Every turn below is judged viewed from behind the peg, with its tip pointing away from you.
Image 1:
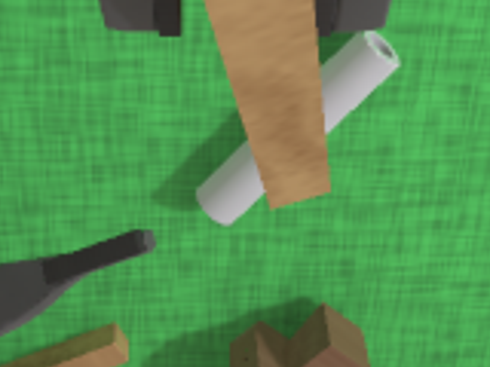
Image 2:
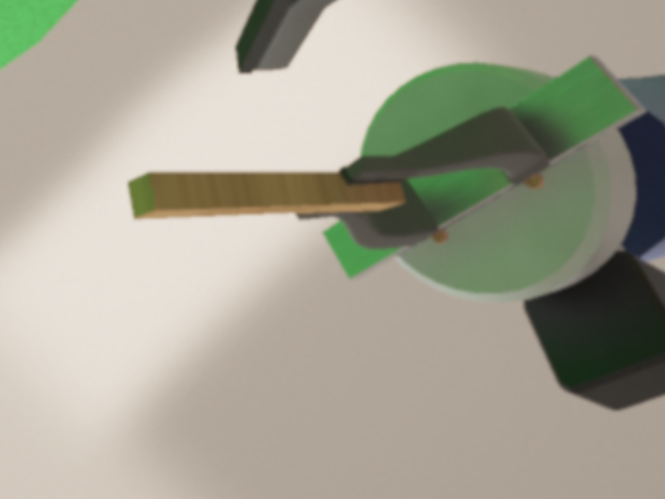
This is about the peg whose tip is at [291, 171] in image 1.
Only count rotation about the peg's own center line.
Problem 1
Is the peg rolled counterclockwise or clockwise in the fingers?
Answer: counterclockwise
